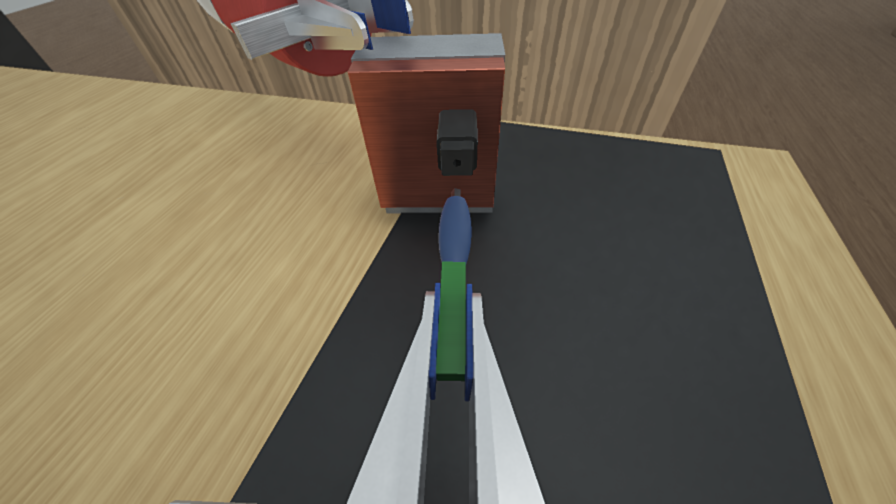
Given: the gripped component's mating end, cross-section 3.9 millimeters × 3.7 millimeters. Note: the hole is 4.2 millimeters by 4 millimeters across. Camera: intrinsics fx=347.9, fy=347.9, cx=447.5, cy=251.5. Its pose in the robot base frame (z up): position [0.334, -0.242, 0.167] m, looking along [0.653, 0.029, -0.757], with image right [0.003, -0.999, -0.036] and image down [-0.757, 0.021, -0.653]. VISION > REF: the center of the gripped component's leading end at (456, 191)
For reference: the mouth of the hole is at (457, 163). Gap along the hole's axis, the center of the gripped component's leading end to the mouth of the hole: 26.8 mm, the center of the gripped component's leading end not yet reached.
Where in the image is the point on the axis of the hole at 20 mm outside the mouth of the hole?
(456, 191)
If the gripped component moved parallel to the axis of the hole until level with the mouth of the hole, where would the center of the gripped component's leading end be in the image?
(457, 153)
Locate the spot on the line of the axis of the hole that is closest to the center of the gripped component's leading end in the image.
(455, 201)
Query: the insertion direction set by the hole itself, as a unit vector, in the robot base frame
[1.00, -0.03, 0.00]
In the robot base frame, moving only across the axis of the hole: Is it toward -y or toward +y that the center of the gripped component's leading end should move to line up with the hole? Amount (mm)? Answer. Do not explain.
0.2 mm +y
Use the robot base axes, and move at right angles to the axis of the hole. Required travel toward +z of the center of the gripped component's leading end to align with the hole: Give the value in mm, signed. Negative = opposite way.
-5.3
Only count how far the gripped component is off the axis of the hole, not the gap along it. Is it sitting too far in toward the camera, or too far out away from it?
Too far in toward the camera
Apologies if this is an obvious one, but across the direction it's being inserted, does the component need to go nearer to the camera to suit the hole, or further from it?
further
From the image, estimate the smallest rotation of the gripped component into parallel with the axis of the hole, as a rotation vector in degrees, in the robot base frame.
[0, 0, 0]
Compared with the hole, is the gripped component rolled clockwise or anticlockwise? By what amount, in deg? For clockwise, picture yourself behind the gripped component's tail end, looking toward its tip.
Can't tell exactly from this view: probably between 26° clockwise and 7° anticlockwise. A closer look or another angle would help.
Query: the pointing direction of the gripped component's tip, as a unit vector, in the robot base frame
[1.00, -0.03, 0.00]
